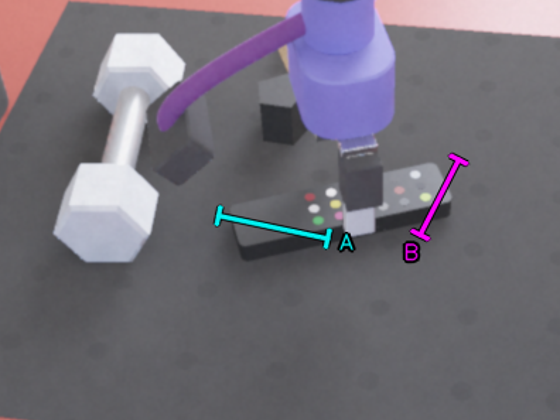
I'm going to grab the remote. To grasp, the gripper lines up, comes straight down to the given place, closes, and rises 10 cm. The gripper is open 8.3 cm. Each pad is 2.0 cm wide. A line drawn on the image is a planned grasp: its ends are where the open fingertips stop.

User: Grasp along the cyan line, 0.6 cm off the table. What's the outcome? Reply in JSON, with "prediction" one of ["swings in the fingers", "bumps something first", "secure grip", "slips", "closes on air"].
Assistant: {"prediction": "bumps something first"}
